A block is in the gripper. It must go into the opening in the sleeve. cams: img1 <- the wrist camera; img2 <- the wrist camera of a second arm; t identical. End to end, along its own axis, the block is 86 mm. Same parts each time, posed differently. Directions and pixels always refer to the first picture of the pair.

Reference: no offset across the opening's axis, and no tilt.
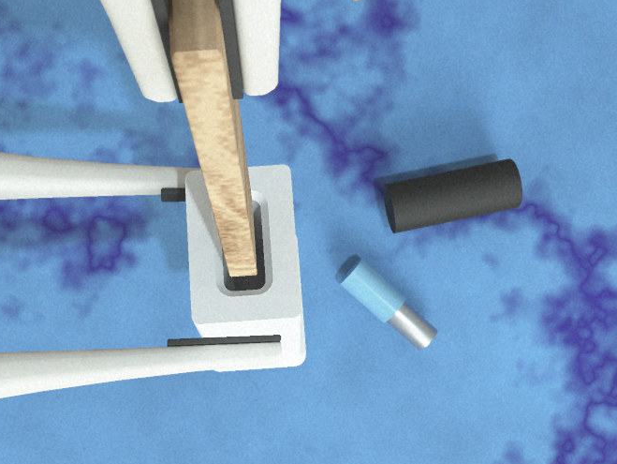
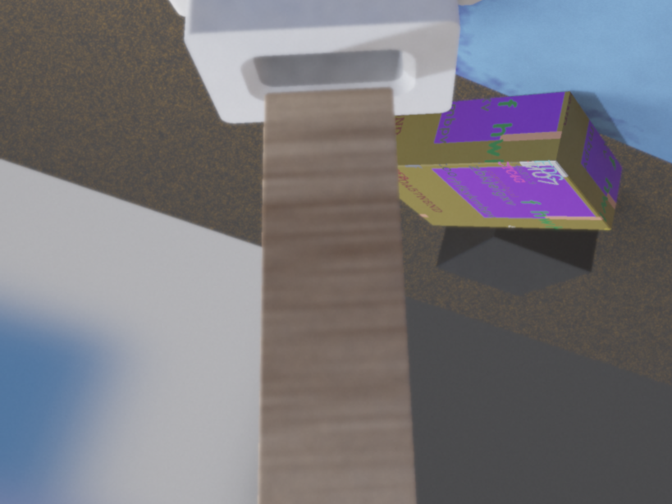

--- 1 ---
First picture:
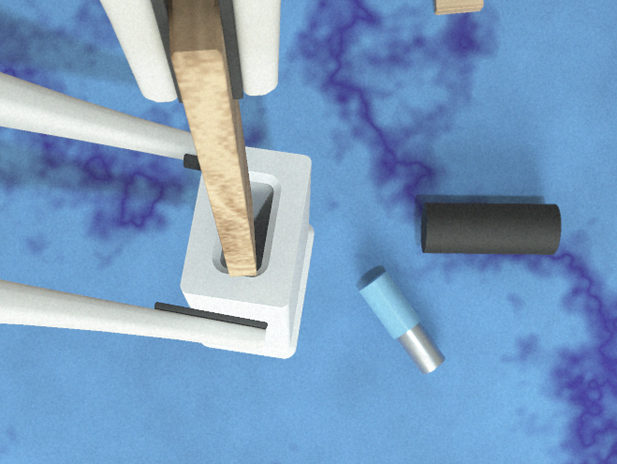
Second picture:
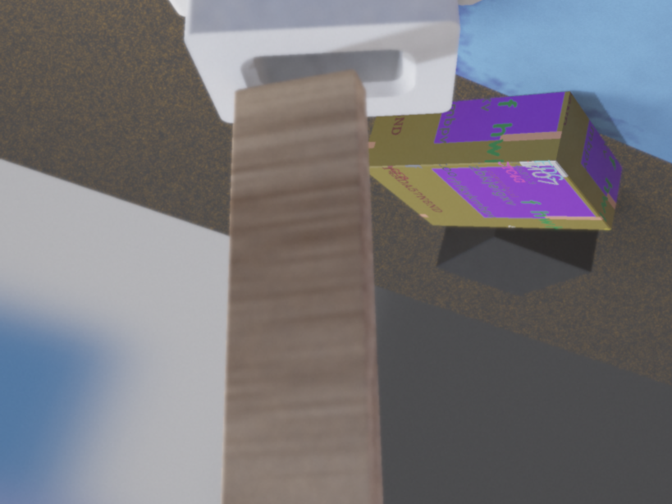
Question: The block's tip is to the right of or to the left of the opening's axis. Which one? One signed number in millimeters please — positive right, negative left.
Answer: -1.8
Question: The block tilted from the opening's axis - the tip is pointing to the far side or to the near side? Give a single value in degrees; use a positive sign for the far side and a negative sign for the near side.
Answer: 0
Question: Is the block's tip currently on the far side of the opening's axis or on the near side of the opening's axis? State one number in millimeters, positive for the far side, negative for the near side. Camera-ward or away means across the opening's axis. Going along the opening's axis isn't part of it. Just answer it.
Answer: -3.6
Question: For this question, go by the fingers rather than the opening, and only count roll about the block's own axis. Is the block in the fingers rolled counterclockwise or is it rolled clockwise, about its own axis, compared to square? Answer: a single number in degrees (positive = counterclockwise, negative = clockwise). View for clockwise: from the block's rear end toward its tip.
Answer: 0

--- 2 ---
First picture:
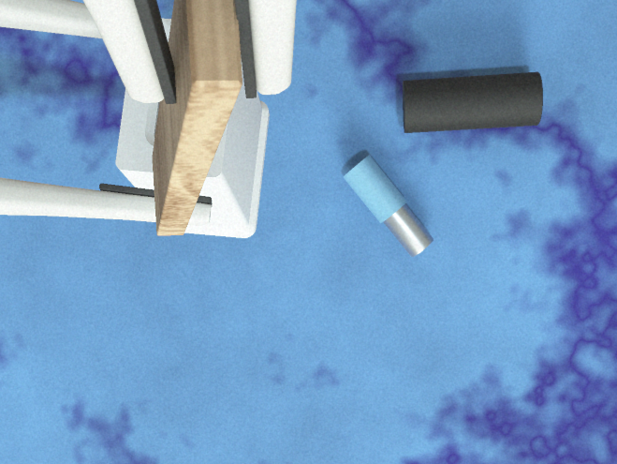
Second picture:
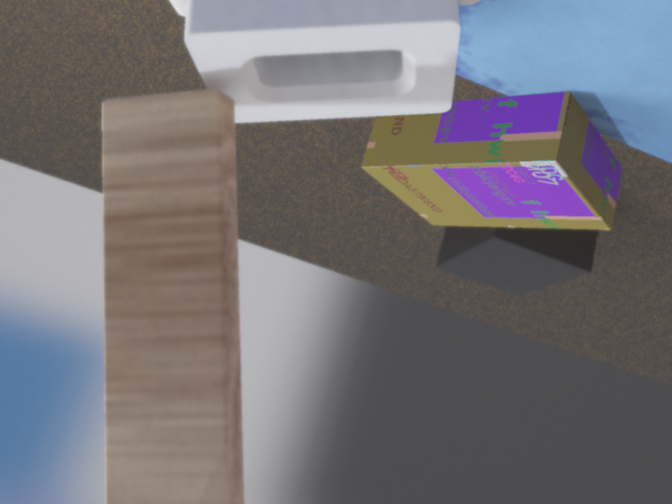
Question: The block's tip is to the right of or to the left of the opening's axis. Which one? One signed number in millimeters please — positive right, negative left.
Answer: -1.4
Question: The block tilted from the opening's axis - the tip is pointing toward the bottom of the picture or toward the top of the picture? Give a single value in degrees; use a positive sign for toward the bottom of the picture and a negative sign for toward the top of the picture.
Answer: -2
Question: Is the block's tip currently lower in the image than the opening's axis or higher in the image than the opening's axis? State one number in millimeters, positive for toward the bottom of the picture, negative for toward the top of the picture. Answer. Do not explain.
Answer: 22.4
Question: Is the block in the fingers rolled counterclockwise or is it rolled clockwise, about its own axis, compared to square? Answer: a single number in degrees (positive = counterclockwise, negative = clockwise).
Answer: 0

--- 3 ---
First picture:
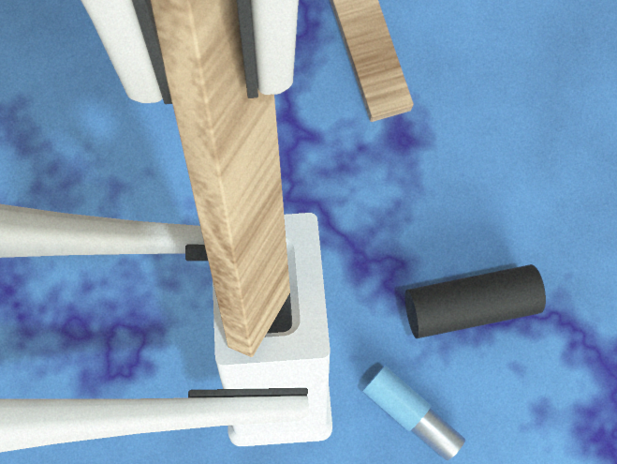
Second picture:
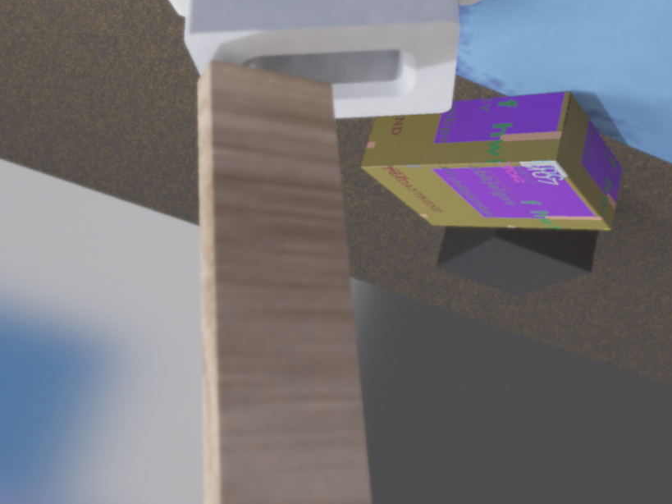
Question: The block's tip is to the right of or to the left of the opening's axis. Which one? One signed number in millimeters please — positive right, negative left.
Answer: -2.5
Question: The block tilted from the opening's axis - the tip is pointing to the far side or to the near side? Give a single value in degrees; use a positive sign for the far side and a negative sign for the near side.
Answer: -4
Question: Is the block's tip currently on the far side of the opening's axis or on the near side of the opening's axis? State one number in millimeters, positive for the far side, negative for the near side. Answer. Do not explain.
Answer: -8.3
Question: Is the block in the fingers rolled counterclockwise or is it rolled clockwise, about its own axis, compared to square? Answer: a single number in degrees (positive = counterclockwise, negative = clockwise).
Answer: -30

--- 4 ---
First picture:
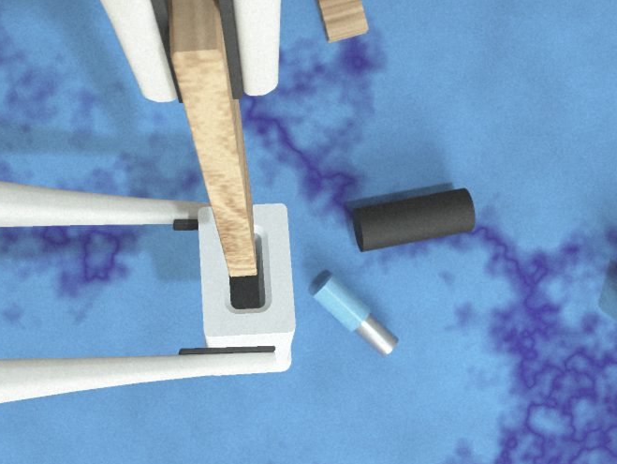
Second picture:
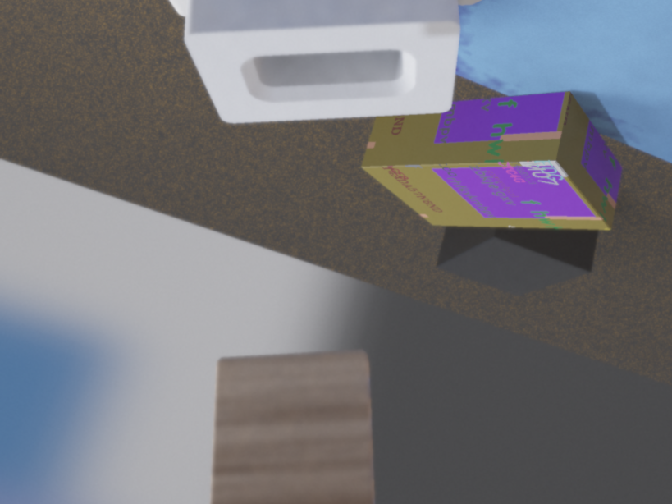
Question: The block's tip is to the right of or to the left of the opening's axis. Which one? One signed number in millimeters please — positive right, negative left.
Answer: -1.2
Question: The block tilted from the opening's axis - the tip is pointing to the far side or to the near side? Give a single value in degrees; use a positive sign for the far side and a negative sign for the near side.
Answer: 0
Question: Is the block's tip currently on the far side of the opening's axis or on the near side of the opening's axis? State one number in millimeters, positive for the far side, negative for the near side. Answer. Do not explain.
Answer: -4.8
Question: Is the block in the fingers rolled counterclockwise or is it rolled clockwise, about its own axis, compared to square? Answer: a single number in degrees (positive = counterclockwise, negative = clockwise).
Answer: 0
